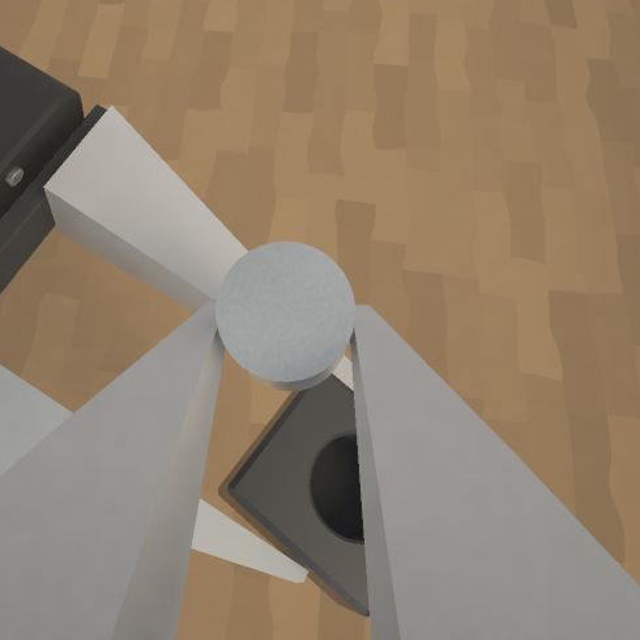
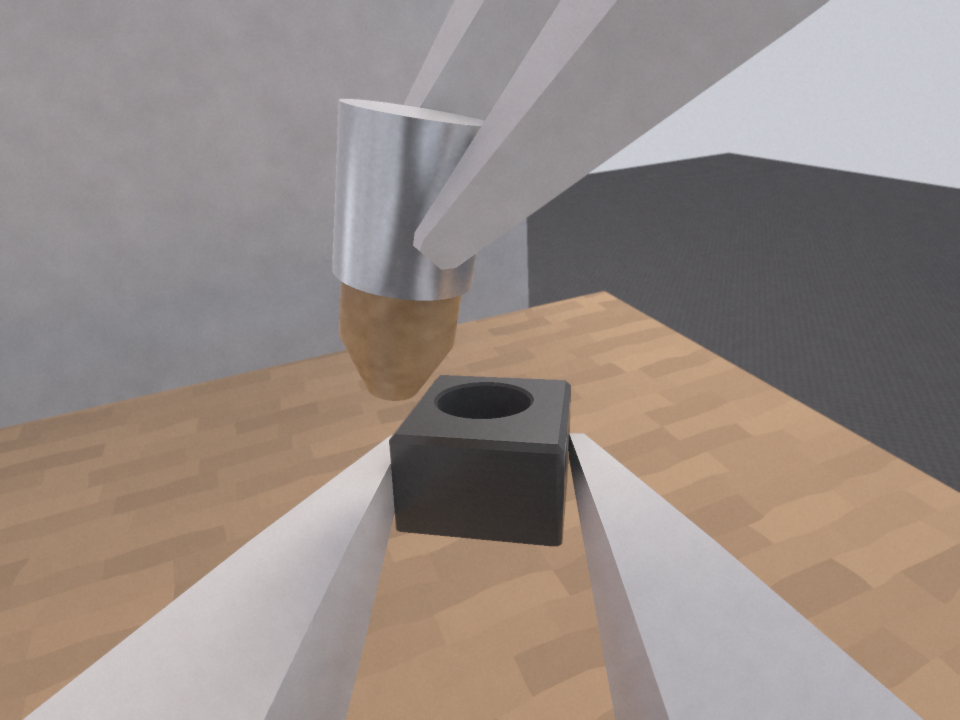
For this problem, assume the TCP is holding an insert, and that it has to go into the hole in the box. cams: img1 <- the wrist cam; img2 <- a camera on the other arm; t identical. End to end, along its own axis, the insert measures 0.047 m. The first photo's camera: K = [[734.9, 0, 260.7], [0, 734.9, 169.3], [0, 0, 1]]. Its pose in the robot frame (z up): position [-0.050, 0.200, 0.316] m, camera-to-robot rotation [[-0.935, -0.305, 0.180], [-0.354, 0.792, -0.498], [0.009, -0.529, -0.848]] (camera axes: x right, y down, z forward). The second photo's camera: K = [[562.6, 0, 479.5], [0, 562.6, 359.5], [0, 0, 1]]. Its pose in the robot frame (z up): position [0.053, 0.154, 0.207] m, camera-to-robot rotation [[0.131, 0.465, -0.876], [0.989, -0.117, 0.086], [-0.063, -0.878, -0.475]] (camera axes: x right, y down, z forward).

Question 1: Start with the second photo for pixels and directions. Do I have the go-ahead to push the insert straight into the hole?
No. Tilt the insert's back end 9° left and 10° to the far side, pivoting on its tip. Move the insert 19 mm right and 29 mm to the far side. Then slide it straight in.

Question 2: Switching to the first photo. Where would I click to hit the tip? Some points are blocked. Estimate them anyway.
(292, 343)

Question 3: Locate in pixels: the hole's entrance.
(359, 485)

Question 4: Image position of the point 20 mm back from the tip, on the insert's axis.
(289, 331)

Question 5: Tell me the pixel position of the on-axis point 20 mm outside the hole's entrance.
(386, 482)

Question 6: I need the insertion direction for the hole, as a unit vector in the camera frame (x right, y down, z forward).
[-0.15, 0.41, 0.90]

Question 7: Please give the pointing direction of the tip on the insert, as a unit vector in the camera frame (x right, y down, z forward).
[0.06, 0.34, 0.94]

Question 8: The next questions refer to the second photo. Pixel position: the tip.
(392, 387)

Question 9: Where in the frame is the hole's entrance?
(483, 399)

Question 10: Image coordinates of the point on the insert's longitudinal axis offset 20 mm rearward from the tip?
(402, 285)

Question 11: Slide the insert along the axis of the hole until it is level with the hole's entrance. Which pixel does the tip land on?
(397, 458)

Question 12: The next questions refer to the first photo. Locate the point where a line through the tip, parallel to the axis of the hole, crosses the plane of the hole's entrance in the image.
(280, 355)

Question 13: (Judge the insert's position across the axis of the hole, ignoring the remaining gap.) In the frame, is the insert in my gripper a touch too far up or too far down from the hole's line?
up

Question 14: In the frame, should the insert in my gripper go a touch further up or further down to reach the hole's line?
down
